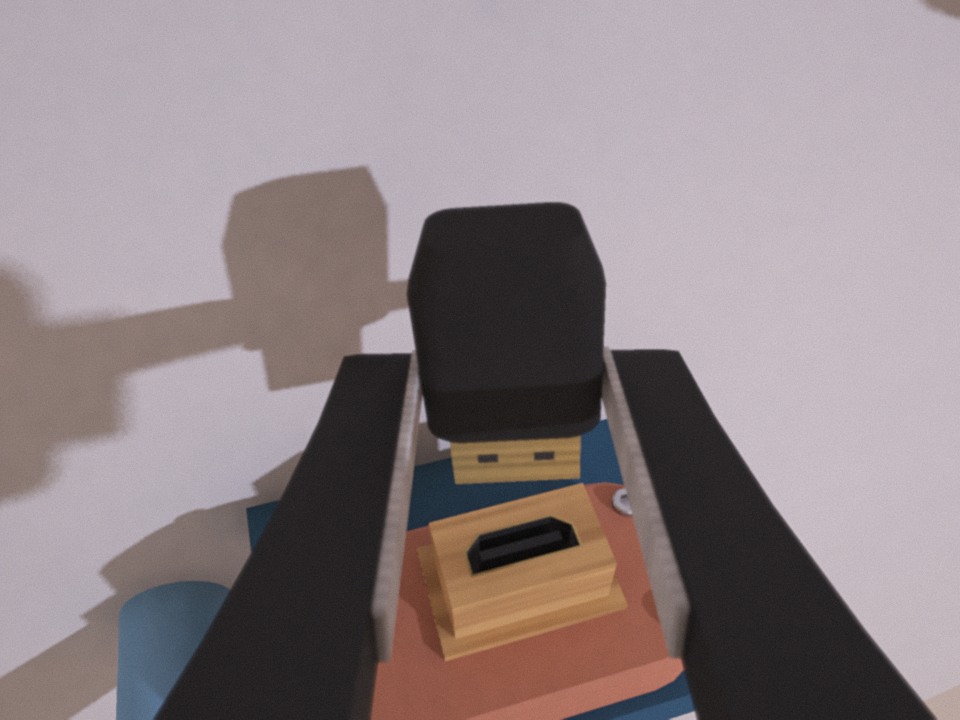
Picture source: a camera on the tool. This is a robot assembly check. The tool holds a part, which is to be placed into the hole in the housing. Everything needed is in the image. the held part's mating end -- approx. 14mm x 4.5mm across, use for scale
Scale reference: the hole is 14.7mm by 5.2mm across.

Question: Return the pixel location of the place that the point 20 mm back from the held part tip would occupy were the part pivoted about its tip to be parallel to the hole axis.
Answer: [520, 355]
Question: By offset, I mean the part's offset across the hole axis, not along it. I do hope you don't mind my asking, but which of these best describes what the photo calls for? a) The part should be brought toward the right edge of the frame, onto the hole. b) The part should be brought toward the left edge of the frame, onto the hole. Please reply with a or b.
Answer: a
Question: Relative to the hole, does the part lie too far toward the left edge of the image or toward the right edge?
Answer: It lies too far toward the left edge.
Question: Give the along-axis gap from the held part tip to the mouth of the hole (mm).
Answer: 18.2
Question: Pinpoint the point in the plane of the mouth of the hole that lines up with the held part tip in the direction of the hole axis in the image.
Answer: [514, 541]
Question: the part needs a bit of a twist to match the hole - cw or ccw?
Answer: ccw
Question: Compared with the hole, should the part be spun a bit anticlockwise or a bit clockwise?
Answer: anticlockwise
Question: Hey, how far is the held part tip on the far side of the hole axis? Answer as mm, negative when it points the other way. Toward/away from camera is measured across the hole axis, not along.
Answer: 0.1
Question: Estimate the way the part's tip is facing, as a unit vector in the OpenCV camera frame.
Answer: [0.07, 0.75, 0.66]
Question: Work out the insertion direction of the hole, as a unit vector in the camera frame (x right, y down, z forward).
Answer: [0.02, 0.64, 0.77]
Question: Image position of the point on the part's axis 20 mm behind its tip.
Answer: [508, 332]
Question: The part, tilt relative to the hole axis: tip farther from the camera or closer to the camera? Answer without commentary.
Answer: Closer
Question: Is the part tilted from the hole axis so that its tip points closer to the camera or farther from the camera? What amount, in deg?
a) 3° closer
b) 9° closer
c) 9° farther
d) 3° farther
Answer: b
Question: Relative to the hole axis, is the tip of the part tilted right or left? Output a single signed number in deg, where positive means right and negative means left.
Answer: 4
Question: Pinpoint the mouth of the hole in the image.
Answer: [521, 542]
